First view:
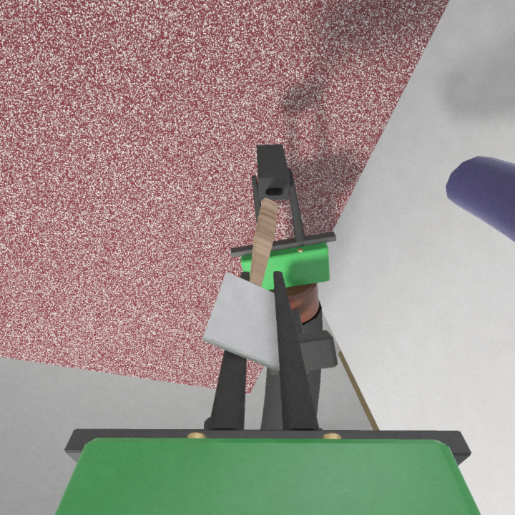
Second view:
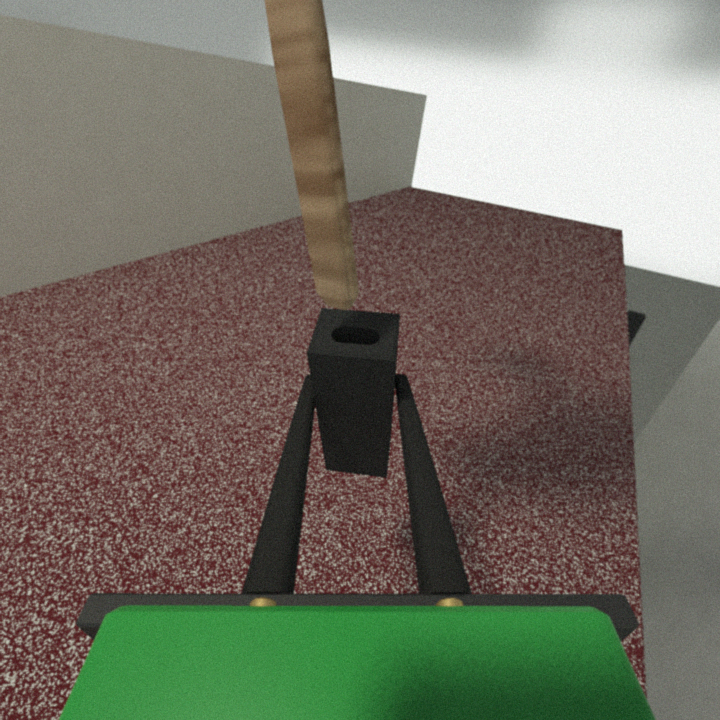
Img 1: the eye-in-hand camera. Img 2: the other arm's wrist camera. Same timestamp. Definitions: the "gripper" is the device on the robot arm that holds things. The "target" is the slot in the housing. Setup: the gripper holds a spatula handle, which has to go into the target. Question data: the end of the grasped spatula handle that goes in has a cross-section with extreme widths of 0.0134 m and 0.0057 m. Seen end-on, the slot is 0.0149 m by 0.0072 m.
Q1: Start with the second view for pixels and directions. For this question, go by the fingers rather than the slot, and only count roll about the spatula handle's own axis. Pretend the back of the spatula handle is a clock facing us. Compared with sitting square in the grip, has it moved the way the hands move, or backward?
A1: It has moved the way the hands move, 26.6°.
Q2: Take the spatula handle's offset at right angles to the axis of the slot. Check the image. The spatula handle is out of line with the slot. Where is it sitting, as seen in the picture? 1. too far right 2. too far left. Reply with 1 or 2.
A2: 2
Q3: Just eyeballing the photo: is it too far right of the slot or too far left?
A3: It's too far left.
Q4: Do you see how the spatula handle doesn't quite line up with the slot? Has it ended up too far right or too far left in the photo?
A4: It's ended up too far left.
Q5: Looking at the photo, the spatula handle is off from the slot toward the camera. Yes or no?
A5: Yes
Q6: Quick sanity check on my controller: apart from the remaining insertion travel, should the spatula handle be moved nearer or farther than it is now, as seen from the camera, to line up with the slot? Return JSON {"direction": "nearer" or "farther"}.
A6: {"direction": "farther"}
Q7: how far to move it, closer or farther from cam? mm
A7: farther, 1.1 mm
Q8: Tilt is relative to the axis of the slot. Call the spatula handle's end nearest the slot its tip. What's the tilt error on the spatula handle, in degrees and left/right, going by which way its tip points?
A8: 4.5° right
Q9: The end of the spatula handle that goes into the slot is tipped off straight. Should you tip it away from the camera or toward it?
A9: away
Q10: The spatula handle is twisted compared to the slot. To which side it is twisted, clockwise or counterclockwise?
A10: Clockwise
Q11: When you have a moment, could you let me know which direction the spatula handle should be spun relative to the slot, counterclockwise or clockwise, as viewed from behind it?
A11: Counterclockwise
